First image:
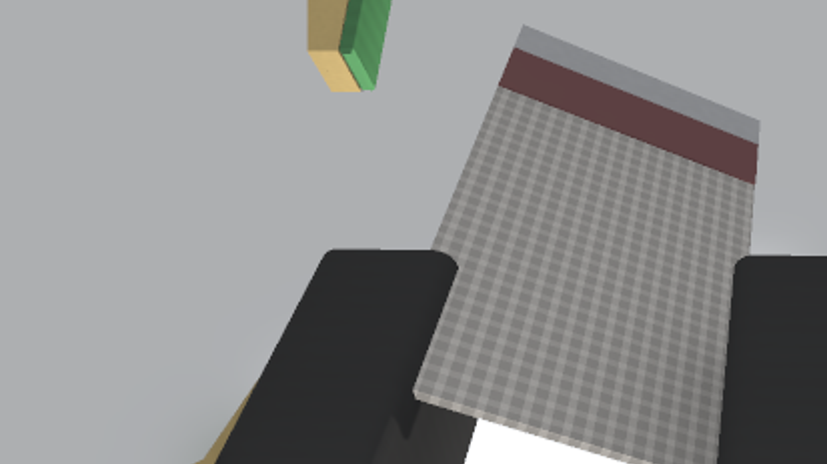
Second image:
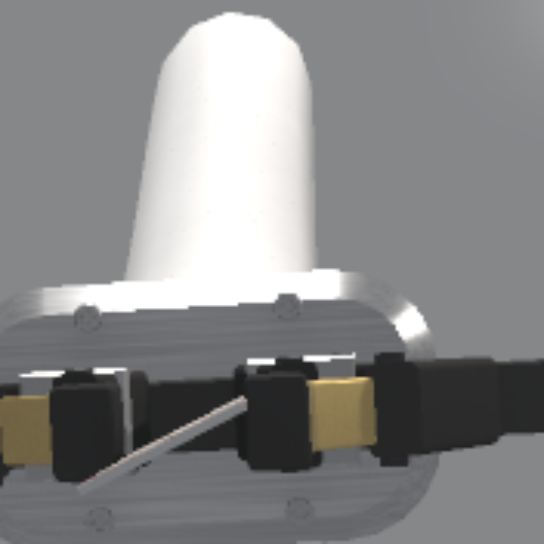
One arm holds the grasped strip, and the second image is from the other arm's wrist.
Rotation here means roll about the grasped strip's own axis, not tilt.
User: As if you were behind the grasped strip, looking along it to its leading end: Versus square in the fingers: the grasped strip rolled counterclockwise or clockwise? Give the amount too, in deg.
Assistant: clockwise, 24°
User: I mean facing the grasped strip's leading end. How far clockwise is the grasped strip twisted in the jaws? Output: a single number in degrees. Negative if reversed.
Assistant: -24
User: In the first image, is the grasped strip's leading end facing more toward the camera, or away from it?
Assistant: away
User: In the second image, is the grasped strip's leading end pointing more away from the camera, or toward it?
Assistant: toward
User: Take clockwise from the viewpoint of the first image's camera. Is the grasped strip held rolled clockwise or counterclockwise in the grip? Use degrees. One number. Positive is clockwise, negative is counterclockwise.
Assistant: 24
